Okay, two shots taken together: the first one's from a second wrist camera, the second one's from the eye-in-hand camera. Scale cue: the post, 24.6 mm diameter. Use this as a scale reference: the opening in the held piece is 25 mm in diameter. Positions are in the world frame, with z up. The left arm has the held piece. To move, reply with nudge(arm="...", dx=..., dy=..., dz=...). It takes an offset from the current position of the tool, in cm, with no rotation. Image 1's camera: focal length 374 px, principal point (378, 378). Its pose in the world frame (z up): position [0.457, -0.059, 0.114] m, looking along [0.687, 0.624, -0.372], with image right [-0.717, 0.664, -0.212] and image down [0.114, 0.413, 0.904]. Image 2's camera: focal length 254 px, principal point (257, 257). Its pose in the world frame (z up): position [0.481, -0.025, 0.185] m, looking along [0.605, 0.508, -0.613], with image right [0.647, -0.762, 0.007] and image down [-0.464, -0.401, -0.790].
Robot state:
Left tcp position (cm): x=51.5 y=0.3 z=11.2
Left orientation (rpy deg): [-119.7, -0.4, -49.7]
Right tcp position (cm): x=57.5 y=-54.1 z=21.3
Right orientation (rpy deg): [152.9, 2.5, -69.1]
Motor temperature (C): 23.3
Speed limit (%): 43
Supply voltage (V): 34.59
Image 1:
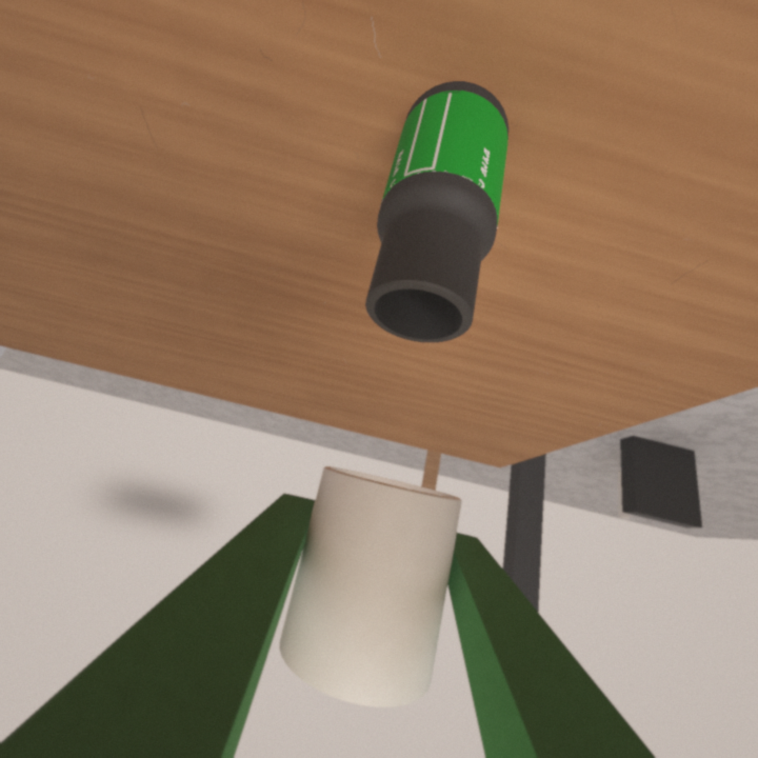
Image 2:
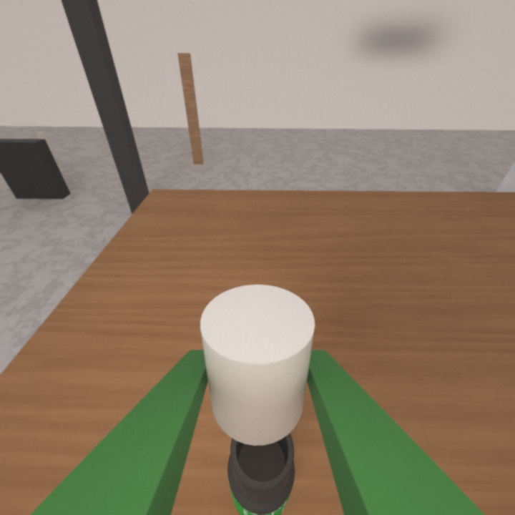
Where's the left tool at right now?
x=51.5 y=0.3 z=11.2
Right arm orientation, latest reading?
[152.9, 2.5, -69.1]
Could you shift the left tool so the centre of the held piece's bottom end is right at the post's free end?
nudge(arm="left", dx=-0.1, dy=-0.4, dz=-3.7)
